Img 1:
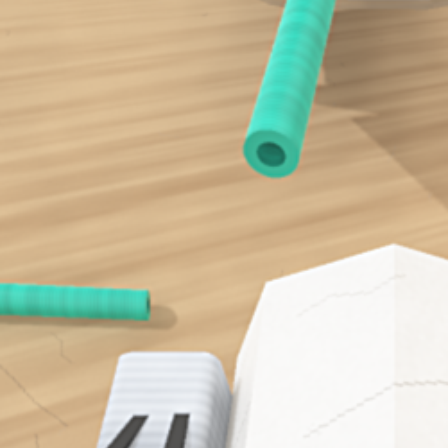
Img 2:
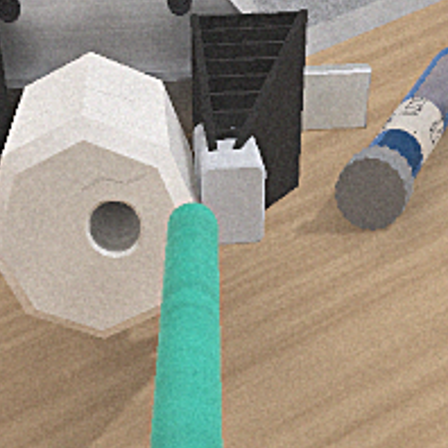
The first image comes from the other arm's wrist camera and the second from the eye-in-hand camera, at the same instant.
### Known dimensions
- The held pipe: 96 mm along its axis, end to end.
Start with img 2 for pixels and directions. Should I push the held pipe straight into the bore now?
Not yet. Tilt the held pipe's rear end 4° to the right and 2° toward the viewer, pivoting on its tip. Shift the held pipe 11 mm to the left and 7 mm away from the viewer. Then slide it straight in.
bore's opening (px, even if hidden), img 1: [363, 329]
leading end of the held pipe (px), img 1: [271, 154]
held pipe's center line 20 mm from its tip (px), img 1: [295, 61]
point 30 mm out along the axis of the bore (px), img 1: [368, 151]
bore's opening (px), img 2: [114, 228]
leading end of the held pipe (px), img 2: [192, 227]
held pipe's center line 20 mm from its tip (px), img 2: [190, 301]
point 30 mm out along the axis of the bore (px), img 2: [112, 317]
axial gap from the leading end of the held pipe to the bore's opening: 20 mm
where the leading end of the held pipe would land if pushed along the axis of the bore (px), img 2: [185, 176]
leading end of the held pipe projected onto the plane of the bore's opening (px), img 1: [253, 285]

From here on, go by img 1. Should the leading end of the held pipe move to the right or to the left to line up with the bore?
right
